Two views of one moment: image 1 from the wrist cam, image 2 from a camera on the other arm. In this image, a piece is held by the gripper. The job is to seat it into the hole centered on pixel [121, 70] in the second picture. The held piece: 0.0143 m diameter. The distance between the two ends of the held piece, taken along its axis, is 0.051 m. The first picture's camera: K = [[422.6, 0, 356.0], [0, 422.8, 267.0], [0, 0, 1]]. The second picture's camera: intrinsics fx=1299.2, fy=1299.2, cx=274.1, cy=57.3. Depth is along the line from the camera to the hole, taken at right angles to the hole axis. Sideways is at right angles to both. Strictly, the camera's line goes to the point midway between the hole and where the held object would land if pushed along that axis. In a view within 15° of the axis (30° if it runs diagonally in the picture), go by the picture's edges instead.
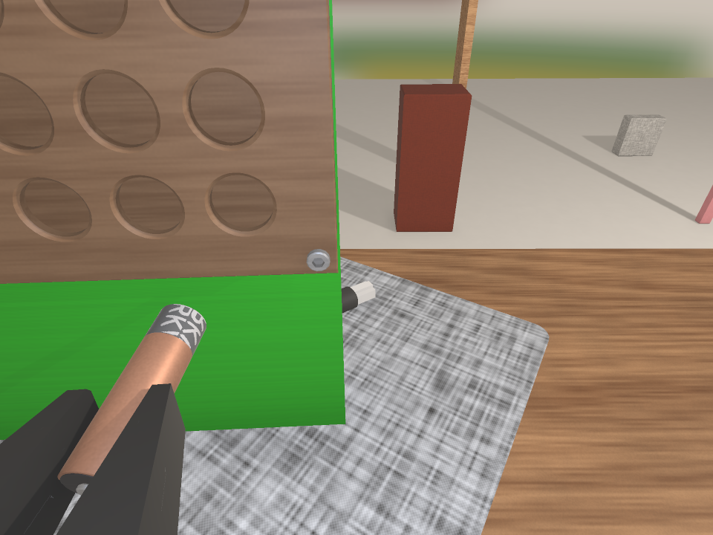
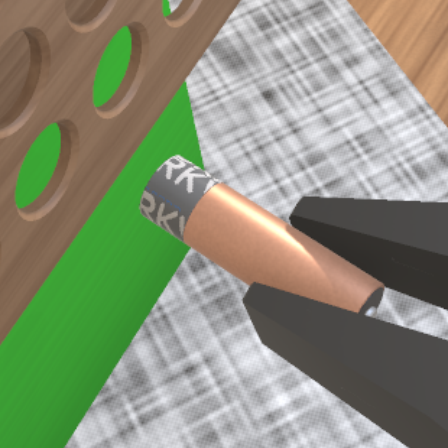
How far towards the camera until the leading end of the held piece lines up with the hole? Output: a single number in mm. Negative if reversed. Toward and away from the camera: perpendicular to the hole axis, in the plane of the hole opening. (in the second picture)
32.9

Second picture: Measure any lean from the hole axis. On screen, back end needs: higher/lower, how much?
Higher, 10°

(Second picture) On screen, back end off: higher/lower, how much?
Lower, 10°
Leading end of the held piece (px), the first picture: (183, 319)
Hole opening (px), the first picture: (147, 208)
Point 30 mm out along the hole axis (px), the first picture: (95, 276)
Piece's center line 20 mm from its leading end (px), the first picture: (153, 373)
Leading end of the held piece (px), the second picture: (160, 184)
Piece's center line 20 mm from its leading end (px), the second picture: (239, 235)
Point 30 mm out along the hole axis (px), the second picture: (267, 124)
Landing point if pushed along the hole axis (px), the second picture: (155, 182)
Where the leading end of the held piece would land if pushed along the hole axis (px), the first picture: (185, 316)
